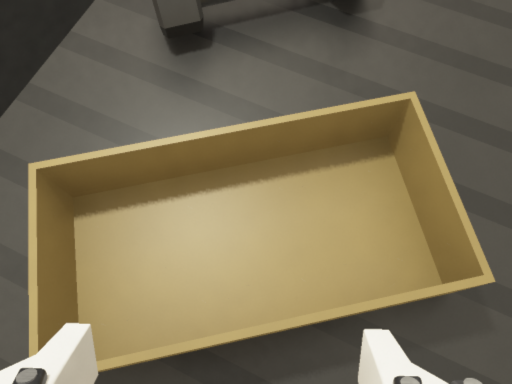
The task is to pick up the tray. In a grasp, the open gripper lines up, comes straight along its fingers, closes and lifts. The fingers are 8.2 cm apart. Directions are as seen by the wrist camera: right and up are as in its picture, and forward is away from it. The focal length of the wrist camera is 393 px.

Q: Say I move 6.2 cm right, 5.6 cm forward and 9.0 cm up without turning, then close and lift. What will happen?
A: The fingers miss it, and close on air.

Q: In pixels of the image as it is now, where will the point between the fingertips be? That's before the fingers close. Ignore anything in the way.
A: (373, 101)
